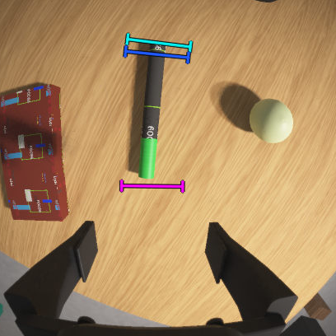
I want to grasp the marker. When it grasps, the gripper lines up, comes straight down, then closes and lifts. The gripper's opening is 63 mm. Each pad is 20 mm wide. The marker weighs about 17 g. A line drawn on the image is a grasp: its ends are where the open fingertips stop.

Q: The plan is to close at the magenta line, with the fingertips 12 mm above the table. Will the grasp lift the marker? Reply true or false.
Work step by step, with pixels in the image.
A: Open fingertips: (121, 185) and (182, 186)
Way in: clear.
The fingers overlap it by 4 mm from their tips.
They meet a corner or a slope.
That's too steep for friction to hold.
Answer: false
